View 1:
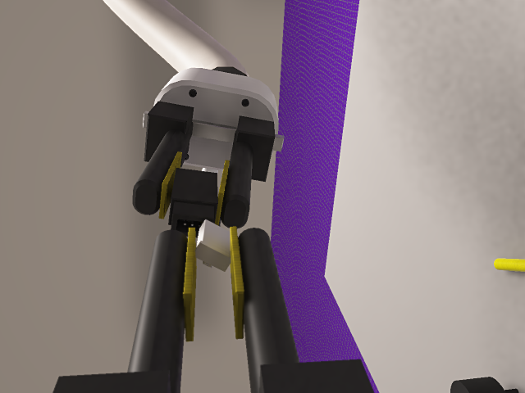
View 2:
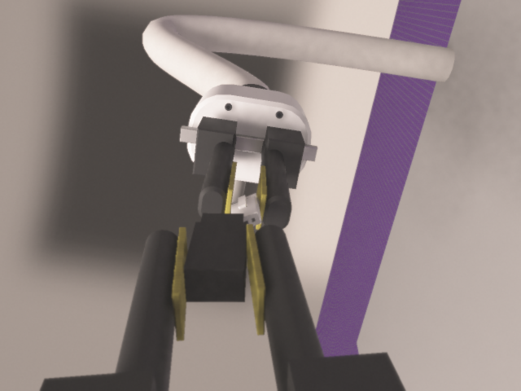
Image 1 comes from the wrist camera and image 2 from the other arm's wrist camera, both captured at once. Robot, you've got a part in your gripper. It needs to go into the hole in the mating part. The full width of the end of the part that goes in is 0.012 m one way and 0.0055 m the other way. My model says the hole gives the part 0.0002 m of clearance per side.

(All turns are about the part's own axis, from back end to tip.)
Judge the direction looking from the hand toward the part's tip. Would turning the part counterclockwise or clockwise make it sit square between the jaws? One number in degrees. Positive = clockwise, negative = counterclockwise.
-30
